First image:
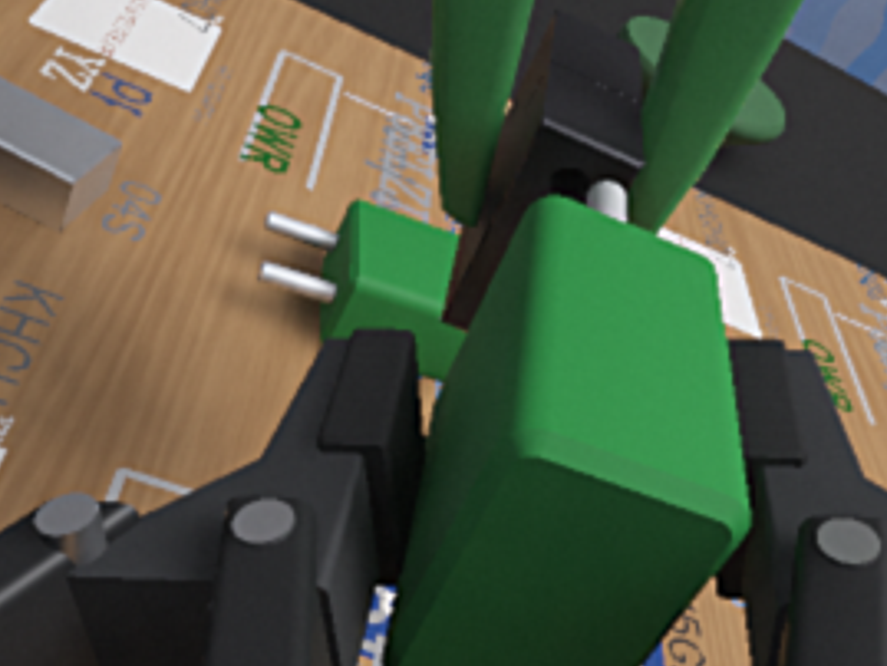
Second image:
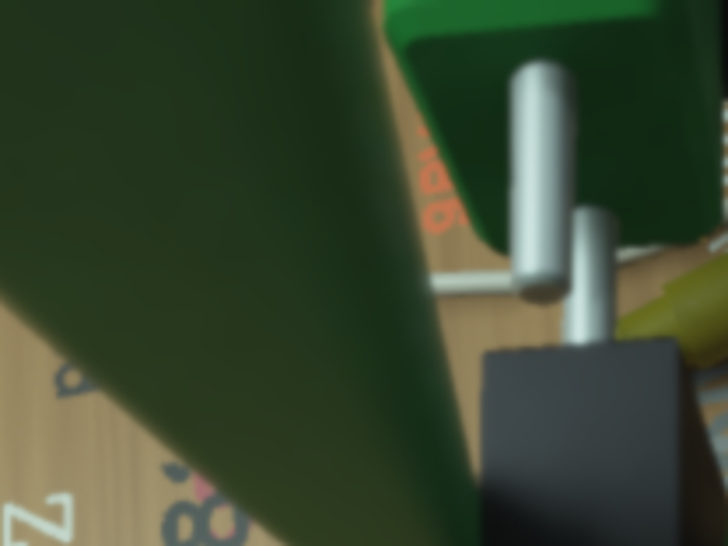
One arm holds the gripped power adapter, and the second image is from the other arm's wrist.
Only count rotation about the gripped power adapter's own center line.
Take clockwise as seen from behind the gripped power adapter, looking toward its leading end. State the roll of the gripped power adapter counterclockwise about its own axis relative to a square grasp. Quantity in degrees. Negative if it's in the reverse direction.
-24

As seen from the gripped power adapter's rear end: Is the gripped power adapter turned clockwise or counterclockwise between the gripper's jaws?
Clockwise

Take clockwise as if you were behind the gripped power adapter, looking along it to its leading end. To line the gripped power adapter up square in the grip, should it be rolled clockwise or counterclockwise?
Counterclockwise

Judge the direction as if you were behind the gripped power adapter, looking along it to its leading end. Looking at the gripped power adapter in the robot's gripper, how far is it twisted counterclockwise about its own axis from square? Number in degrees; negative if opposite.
-24
